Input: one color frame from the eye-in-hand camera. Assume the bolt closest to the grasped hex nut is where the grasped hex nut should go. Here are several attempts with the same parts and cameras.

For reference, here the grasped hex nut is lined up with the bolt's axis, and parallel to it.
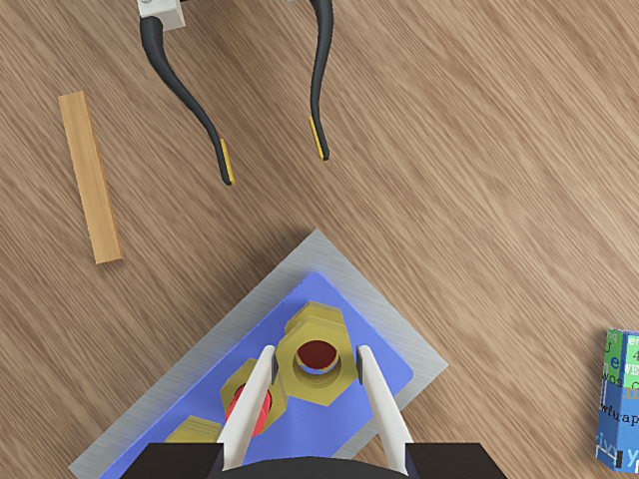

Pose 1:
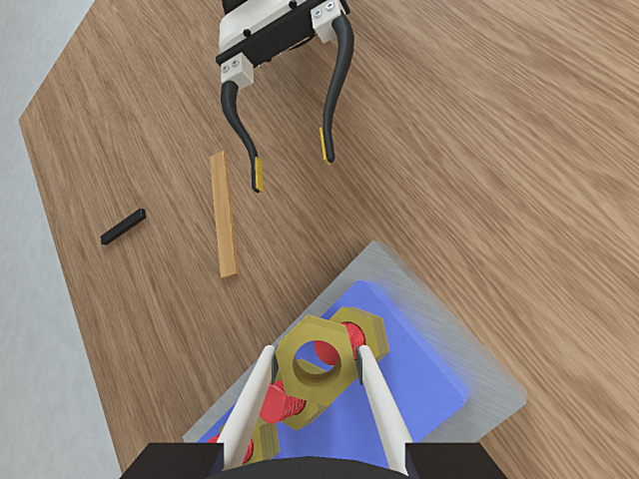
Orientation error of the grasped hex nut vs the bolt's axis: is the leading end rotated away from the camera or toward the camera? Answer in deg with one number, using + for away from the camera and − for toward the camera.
27
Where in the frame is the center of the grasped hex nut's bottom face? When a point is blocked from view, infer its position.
(317, 352)
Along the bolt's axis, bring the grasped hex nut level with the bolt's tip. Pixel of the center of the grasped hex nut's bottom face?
(326, 350)

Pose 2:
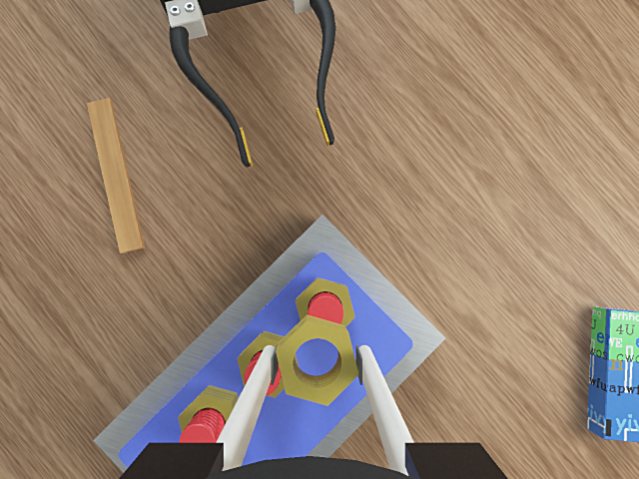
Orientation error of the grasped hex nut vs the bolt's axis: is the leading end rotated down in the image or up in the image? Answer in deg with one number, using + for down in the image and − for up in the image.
0
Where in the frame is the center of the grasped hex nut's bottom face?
(316, 353)
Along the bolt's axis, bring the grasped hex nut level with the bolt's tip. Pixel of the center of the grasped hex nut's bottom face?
(316, 341)
